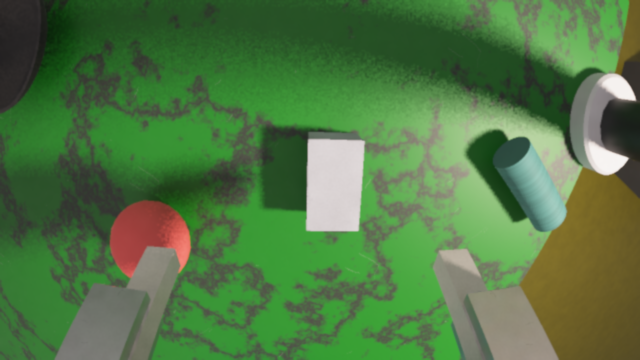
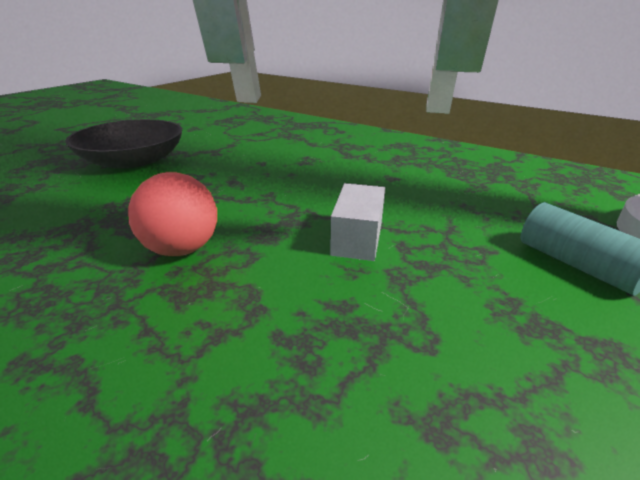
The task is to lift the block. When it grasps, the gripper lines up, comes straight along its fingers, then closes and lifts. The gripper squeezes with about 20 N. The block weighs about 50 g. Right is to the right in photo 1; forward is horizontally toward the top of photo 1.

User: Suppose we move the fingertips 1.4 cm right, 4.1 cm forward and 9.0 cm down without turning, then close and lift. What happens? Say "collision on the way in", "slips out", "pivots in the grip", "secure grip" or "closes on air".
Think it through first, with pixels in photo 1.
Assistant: Open fingertips: (245, 126) and (411, 130)
Their height above the table: 1.1 cm
Way in: clear.
The fingers overlap it by 2.3 cm from their tips.
Width at the pads: 3.1 cm
Once gripped, the pads press on it head-on.
Weight: about 50 g
Center of mass: (332, 179)
The pads can hold that.
Answer: secure grip

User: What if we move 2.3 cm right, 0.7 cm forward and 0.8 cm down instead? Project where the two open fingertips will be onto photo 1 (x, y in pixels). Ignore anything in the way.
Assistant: (234, 234) and (477, 231)

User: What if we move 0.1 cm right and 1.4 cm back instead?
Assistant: (187, 285) and (432, 286)

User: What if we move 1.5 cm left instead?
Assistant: (147, 254) and (401, 261)

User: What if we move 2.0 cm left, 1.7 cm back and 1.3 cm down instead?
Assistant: (157, 271) and (379, 279)
